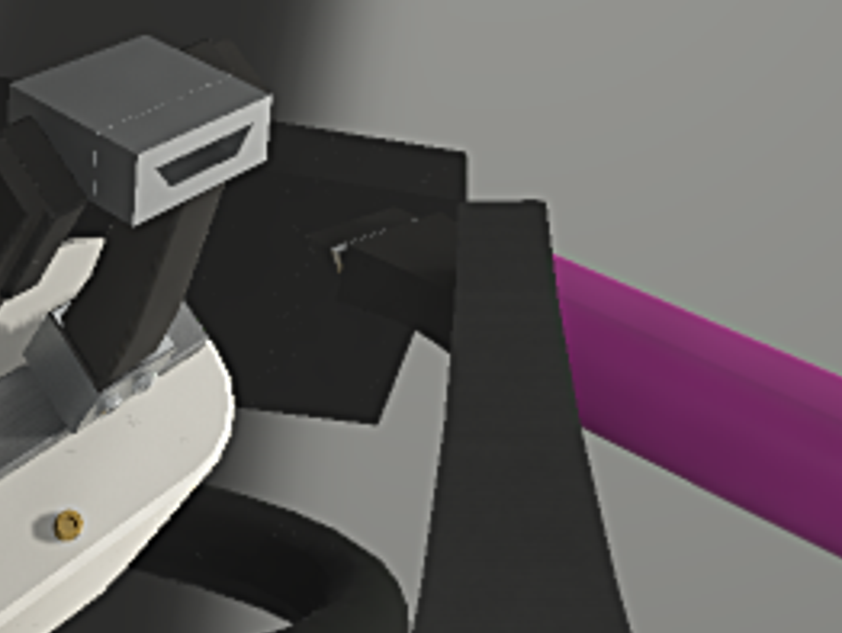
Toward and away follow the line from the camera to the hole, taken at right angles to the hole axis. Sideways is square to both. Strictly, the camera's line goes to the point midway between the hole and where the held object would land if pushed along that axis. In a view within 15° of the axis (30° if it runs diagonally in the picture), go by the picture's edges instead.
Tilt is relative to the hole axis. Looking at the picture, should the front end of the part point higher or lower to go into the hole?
higher

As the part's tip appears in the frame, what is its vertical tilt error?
Tip tilted down

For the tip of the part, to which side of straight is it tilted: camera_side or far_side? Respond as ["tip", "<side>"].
["tip", "far_side"]

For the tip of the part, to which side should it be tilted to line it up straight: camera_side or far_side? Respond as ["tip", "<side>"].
["tip", "camera_side"]

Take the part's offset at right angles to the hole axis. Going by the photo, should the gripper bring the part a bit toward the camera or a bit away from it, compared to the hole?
A bit away from the camera, 3 mm.

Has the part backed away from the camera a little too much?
No

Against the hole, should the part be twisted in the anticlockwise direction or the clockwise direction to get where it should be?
anticlockwise

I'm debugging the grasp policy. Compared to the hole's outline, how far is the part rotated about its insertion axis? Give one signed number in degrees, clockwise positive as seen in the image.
10.9°
